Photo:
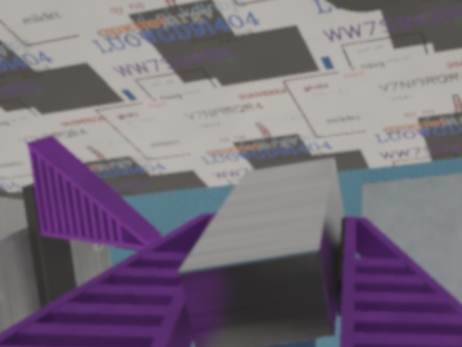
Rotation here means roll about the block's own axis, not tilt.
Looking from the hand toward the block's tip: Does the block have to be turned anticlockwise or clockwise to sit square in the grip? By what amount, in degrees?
Clockwise, 11 deg

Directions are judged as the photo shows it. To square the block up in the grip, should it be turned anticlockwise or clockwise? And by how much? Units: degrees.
Clockwise, 11 deg

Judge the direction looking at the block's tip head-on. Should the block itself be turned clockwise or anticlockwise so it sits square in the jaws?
Anticlockwise
